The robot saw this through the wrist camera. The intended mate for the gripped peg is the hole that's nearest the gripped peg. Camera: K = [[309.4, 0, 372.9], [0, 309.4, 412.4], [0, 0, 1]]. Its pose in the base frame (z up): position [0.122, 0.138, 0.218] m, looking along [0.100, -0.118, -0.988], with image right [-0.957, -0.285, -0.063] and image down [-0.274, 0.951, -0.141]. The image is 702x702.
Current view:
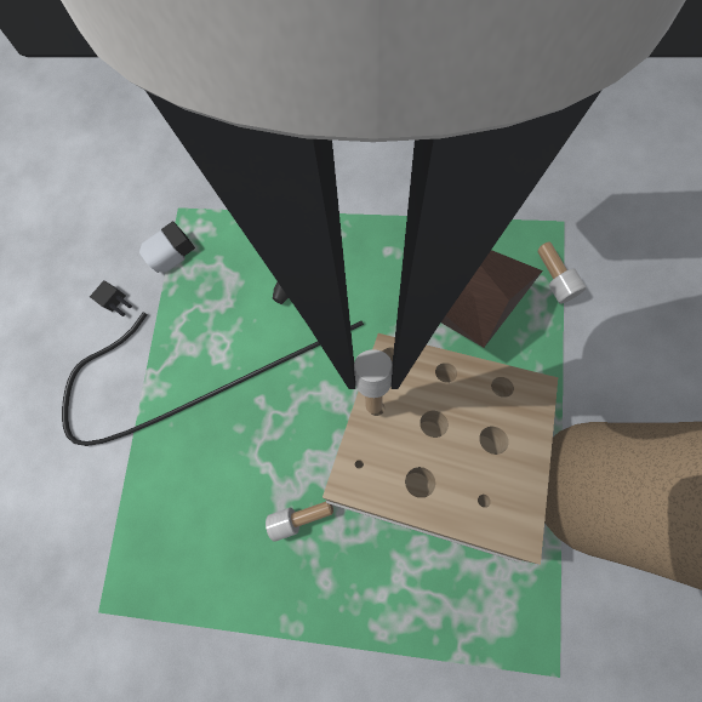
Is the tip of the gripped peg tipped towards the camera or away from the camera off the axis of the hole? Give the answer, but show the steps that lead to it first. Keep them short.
If it were straight, the gripped peg would be seen about 21° from end-on
It's seen about 27° from end-on
Its rear end leans 27 - 21 = 6° away from the camera, so its tip points towards the camera
Final answer: Towards

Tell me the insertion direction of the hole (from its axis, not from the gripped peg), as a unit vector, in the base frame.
[0.00, 0.22, -0.98]

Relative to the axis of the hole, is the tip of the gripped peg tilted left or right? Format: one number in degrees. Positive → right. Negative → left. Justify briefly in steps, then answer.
Tip at (374,407)
30 mm back along its center line: (373,379)
If it were straight, that would be at (374,384)
The difference has a component of 0.9 px left
At about 2.05 px/mm, that's 0.9 / 2.05 = 0.4 mm
Its rear end leans asin(0.4 / 30) = 1° that way, so its tip points right
Final answer: 1

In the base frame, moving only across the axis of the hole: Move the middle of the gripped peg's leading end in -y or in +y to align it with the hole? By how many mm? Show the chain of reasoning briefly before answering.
Move right ≈ 1.5 mm, along [-0.96, -0.27, -0.06]
Move away from the camera ≈ 2.3 mm, along [0.27, -0.94, -0.21]
y: 1.5 × -0.27 + 2.3 × -0.94 = -2.6 mm
Final answer: 2.6 mm -y

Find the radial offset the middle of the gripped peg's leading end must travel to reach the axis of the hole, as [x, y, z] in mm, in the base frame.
[-0.8, -2.6, -0.6]

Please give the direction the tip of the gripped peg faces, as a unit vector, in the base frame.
[-0.04, 0.31, -0.95]

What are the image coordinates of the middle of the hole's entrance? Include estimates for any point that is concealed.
(376,408)

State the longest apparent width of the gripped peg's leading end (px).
12

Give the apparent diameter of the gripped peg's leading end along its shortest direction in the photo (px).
11

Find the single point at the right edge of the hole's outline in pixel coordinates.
(384,408)

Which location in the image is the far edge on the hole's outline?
(376,400)

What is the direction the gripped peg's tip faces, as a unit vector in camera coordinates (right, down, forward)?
[0.01, 0.44, 0.90]

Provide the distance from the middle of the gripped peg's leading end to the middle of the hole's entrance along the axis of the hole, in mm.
7.3

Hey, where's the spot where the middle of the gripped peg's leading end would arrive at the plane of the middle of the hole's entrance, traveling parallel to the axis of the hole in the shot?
(374,411)

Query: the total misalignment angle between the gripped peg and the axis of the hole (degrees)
6
